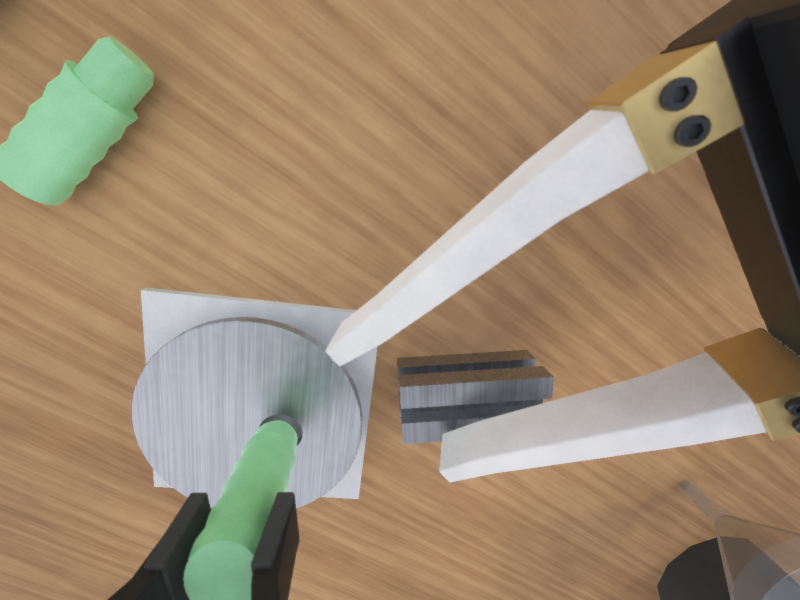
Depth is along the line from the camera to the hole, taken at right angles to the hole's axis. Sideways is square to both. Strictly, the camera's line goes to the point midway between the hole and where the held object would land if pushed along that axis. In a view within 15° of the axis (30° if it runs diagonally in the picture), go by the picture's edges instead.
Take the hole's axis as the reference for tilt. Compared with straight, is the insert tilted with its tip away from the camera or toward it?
It's tilted with its tip away from the camera.
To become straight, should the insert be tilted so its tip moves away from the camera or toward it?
It should be tilted so its tip moves toward the camera.
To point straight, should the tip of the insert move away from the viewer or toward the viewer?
toward
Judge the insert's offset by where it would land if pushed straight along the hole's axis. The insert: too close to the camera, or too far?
Too close
